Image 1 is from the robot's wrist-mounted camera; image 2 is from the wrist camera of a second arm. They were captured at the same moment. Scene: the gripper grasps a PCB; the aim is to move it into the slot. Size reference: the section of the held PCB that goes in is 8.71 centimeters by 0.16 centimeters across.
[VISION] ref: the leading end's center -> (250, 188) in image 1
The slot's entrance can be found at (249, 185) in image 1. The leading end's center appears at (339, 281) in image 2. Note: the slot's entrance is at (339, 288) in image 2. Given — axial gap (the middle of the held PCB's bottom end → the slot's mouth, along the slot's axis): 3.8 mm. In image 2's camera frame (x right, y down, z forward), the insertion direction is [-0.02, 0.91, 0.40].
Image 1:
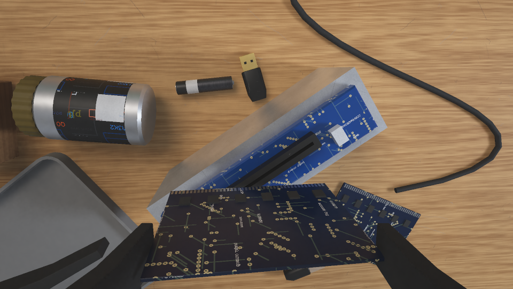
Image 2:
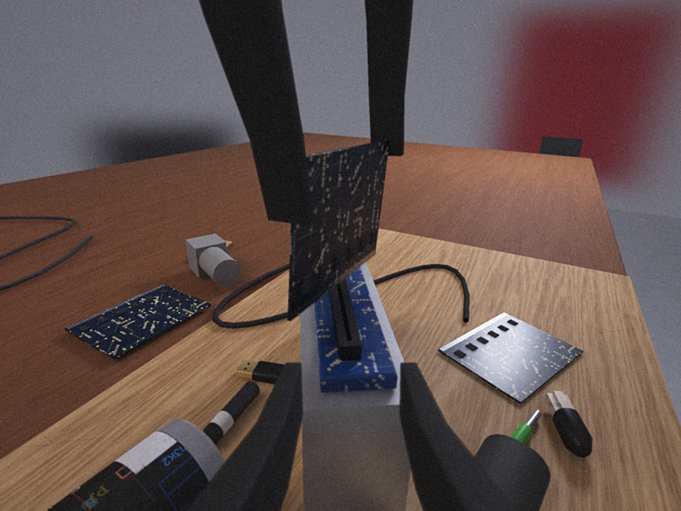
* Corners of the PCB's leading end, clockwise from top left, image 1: (174, 190), (321, 183), (320, 185), (175, 193)
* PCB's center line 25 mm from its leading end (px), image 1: (255, 210)
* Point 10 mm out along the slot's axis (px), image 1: (251, 192)
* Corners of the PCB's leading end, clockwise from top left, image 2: (290, 318), (371, 255), (373, 255), (293, 319)
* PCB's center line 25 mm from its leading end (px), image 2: (343, 234)
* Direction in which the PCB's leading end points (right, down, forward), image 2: [-0.08, 0.91, 0.39]
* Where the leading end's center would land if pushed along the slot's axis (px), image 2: (339, 288)
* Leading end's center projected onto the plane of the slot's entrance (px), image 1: (249, 185)
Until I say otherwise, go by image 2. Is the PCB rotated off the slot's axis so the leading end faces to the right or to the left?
Left
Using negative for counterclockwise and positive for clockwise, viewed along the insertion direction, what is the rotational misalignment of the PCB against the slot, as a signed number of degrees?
+34°
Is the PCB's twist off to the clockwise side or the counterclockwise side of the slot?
clockwise
